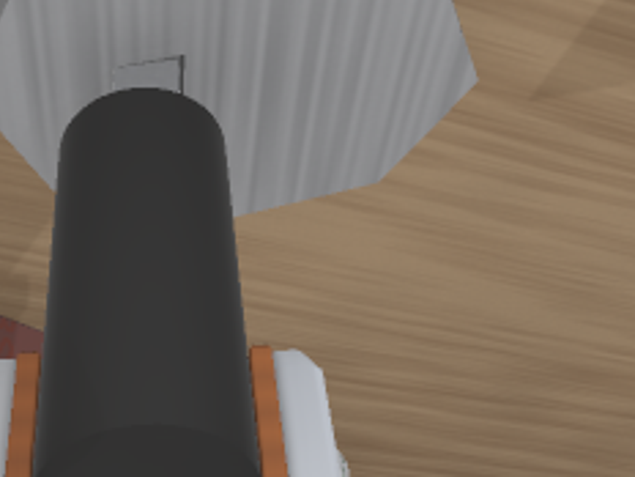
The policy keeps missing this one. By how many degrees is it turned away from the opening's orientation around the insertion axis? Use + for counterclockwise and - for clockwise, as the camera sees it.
-6°

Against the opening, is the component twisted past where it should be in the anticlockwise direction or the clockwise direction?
clockwise

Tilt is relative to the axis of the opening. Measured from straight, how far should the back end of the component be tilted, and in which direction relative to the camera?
11°, away from the camera

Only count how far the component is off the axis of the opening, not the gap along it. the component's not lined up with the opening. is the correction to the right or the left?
to the right

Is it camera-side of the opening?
Yes.
